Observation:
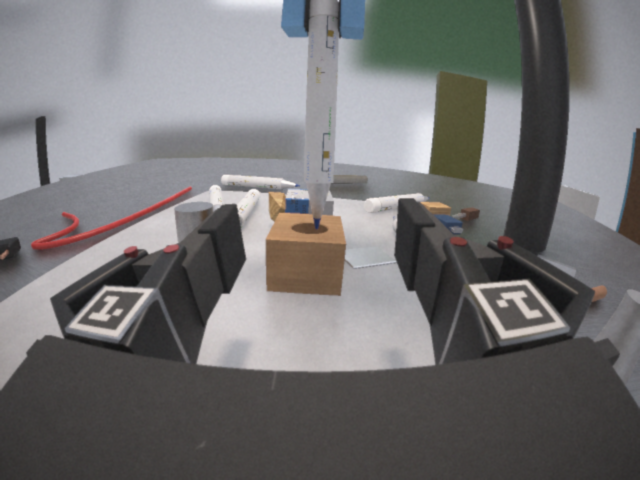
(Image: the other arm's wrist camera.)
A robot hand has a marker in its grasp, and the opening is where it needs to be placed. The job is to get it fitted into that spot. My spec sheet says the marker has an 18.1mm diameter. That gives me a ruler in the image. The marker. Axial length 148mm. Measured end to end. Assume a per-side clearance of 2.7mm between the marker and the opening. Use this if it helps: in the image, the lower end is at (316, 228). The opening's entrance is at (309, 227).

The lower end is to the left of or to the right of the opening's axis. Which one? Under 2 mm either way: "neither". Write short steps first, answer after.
Lower end at (316, 228), opening at (309, 227)
Gap along the axis ≈ 0.2 mm
Pushed straight in, it lands at (316, 229)
Its miss has a component of 7.0 px right
Scale that way ≈ 1.55 px/mm
Offset = 7.0 / 1.55 = 4.5 mm
Answer: right
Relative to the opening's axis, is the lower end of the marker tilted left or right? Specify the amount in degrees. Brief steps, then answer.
Lower end at (316, 228)
50 mm back along its center line: (319, 149)
If it were straight, that would be at (321, 150)
The difference has a component of 1.3 px left
At about 1.67 px/mm, that's 1.3 / 1.67 = 0.8 mm
Its upper end leans asin(0.8 / 50) = 1° that way, so its lower end points right
Answer: 1° right
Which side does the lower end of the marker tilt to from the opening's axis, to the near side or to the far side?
near side
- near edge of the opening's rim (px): (309, 233)
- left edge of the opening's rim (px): (291, 226)
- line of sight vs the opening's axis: 71°
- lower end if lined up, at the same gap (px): (309, 227)
